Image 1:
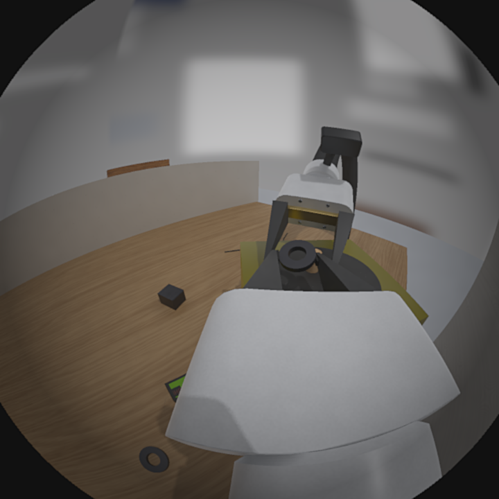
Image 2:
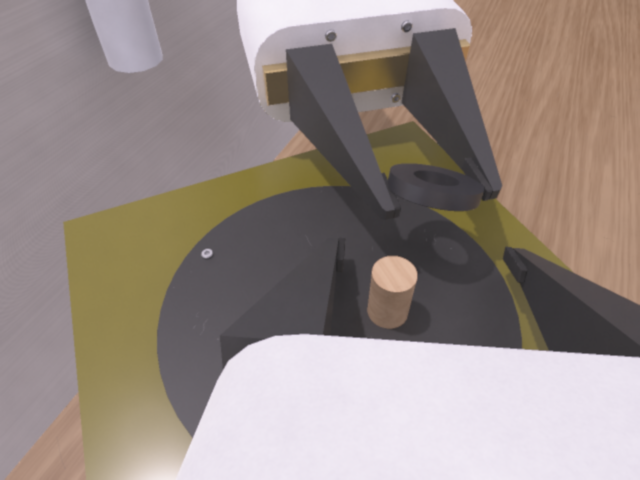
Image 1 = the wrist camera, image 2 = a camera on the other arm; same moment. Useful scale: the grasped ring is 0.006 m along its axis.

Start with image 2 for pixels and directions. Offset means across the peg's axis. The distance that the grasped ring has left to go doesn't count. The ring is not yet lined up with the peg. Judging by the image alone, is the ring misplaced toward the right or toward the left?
Toward the right
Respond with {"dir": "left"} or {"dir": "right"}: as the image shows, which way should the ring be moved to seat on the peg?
{"dir": "left"}
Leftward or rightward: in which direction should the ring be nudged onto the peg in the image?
Leftward
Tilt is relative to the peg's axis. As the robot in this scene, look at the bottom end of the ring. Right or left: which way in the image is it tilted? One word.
left
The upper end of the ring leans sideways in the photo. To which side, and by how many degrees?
Right, 2.3°
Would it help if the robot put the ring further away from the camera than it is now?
No
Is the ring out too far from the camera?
Yes
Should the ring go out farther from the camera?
No
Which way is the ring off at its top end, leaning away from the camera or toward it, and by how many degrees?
Away from the camera, 24.2°
